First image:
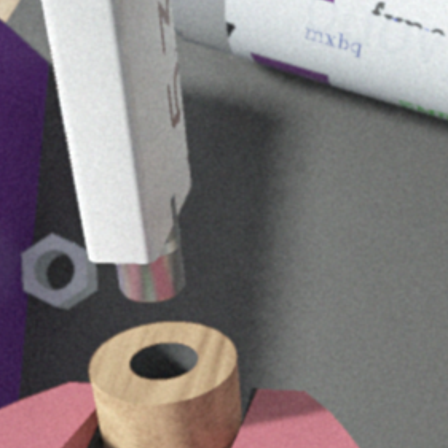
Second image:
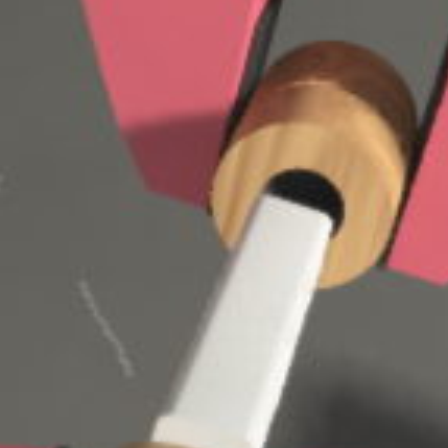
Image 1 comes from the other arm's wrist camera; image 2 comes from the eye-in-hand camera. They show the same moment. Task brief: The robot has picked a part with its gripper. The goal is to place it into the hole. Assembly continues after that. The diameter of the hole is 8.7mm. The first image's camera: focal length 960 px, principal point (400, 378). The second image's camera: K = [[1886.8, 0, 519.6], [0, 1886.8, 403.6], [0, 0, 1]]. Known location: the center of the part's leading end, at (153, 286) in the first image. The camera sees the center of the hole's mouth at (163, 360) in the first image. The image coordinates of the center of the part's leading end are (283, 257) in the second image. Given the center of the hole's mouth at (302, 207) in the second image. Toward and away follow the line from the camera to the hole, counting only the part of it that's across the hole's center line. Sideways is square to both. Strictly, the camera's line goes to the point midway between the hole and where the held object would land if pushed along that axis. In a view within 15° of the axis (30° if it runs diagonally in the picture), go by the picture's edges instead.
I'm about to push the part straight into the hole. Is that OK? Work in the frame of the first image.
Yes. It's lined up and straight, so slide it straight in.
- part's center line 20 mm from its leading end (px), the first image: (130, 127)
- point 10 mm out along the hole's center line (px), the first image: (154, 293)
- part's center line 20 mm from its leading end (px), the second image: (243, 362)
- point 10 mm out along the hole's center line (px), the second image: (285, 252)
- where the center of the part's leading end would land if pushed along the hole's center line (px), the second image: (302, 207)
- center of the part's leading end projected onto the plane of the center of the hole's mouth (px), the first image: (163, 360)

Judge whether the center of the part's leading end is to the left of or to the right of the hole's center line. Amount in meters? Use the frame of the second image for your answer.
0.000 m
